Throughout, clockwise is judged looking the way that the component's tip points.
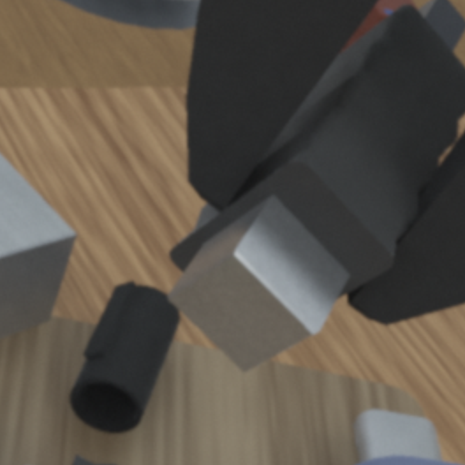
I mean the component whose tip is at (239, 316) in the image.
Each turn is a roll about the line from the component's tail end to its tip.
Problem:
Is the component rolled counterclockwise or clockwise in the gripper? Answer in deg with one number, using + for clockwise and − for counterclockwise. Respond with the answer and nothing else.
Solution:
-12
